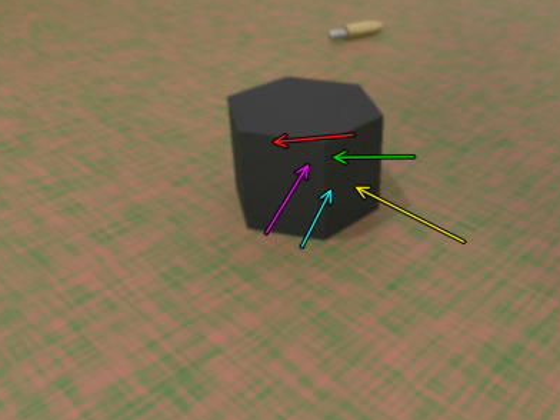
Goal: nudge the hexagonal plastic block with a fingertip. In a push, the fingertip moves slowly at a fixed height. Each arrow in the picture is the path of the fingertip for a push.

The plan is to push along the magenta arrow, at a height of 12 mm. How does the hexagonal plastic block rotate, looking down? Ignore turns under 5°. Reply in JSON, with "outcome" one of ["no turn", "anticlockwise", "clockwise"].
{"outcome": "no turn"}
